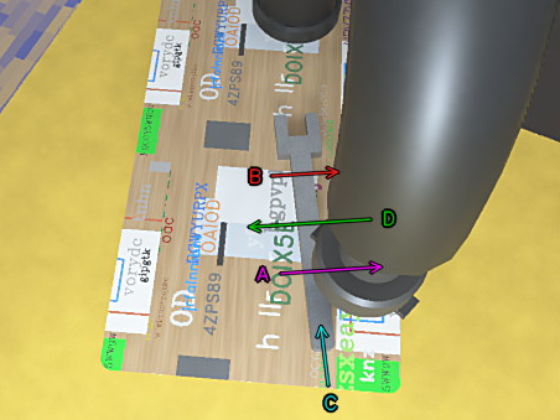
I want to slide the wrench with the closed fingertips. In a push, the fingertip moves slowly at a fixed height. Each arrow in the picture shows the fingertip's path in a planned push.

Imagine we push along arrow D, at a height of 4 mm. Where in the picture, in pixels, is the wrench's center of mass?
[306, 213]

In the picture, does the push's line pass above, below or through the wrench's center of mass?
Below it

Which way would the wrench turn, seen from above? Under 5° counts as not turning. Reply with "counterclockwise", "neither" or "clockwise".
clockwise
